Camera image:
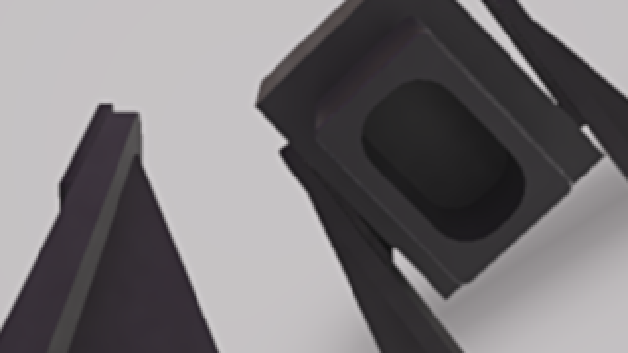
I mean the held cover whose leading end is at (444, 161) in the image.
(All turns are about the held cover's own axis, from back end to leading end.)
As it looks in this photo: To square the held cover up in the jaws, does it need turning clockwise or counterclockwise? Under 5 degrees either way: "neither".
clockwise
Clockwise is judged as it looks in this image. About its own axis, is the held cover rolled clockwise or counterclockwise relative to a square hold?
counterclockwise
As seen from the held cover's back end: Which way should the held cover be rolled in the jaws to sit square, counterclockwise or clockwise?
counterclockwise
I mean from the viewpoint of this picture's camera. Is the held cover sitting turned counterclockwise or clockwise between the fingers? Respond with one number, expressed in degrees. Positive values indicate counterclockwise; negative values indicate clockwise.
7
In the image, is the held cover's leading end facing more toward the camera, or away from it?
toward
